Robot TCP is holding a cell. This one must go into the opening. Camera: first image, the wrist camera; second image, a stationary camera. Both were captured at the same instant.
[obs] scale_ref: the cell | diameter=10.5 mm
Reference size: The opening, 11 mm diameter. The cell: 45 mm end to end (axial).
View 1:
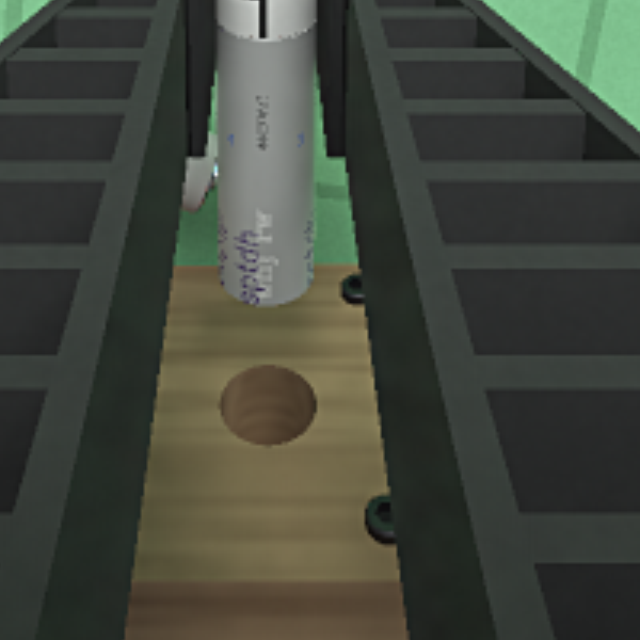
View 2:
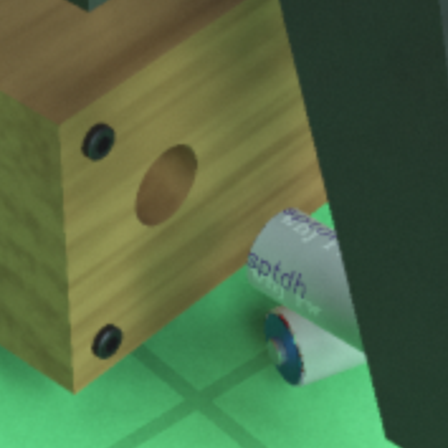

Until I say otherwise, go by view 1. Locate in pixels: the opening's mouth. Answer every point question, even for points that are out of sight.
(268, 403)
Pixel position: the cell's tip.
(266, 274)
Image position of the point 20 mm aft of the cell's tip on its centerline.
(266, 108)
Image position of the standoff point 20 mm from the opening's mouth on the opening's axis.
(268, 248)
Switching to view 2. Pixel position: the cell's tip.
(273, 246)
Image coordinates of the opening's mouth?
(166, 185)
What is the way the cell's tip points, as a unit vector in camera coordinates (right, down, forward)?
[-0.72, -0.42, 0.55]
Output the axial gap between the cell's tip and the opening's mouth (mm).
17 mm
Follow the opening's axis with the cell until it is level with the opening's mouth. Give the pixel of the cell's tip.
(167, 184)
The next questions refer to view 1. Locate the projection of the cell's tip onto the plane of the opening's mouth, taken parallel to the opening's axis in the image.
(266, 403)
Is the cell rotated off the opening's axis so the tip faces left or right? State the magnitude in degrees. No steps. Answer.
0°
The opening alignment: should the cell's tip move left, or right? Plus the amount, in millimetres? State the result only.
0 mm
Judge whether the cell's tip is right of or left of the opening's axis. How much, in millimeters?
0 mm
